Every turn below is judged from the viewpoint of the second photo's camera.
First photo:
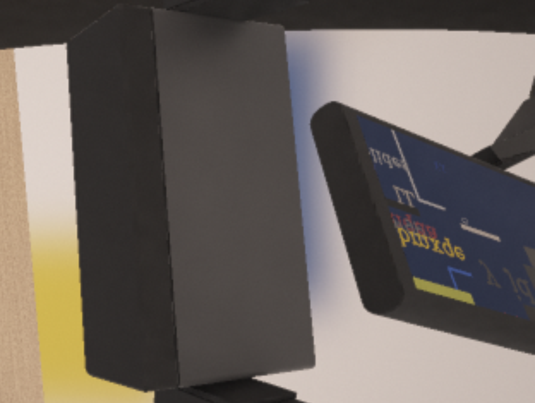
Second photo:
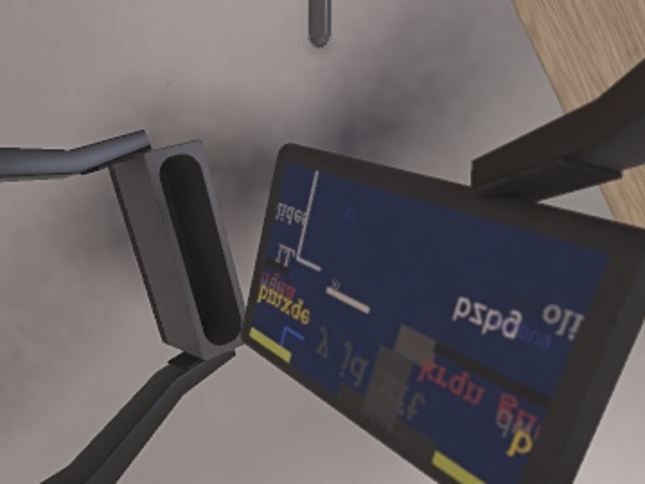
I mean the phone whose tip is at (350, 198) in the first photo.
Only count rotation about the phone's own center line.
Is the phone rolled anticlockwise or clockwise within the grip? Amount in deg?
Anticlockwise, 2°
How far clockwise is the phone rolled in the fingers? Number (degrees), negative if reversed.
-2
